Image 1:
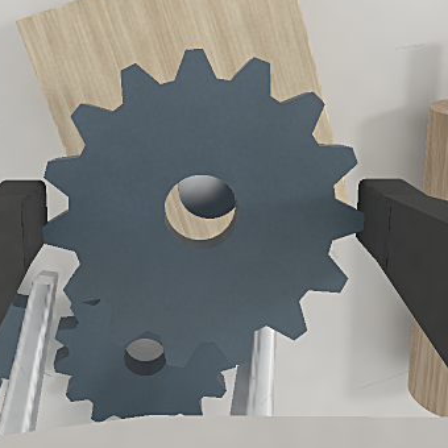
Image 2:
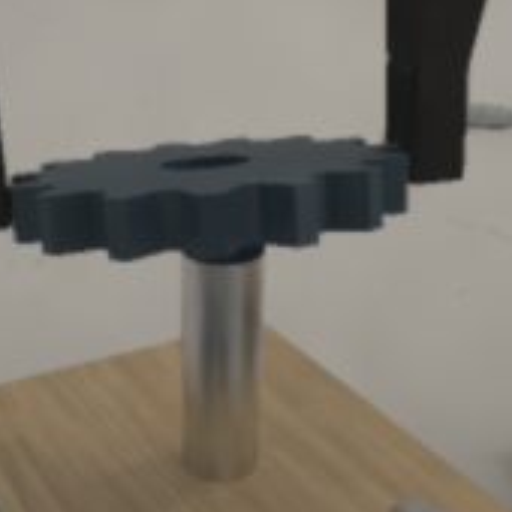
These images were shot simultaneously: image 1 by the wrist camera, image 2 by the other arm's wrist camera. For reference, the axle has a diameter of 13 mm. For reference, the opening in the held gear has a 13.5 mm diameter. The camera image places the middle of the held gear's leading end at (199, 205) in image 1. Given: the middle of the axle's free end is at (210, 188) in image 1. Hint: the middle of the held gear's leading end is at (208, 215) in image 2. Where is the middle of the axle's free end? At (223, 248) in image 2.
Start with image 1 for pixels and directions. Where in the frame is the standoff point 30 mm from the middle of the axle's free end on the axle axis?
(227, 252)

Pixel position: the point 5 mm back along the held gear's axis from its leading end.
(200, 209)

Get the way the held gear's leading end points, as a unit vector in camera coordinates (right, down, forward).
[0.03, -0.09, 1.00]

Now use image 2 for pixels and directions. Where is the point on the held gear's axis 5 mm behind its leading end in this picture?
(206, 182)

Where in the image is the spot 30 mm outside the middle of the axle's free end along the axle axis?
(225, 49)

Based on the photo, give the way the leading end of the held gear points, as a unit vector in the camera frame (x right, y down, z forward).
[0.08, 0.95, 0.30]

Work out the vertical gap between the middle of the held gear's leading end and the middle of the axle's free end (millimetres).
6.0 mm

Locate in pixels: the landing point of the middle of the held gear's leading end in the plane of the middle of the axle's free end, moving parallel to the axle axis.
(208, 252)

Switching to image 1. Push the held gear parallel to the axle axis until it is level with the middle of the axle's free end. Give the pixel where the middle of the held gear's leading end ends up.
(197, 194)

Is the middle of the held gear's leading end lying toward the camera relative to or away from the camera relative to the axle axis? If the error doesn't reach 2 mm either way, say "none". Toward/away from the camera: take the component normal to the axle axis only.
none

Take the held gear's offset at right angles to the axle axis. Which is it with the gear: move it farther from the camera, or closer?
Move it closer to the camera, 0.6 mm.

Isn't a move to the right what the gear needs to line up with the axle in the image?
Yes

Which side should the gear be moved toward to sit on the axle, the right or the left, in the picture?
right

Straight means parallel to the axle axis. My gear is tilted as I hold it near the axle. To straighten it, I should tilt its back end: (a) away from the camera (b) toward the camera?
a

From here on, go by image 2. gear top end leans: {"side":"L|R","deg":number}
{"side":"L","deg":5}

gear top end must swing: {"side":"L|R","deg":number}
{"side":"R","deg":5}

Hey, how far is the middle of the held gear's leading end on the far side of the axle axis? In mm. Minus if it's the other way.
-1.7

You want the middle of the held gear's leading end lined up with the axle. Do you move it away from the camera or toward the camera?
away
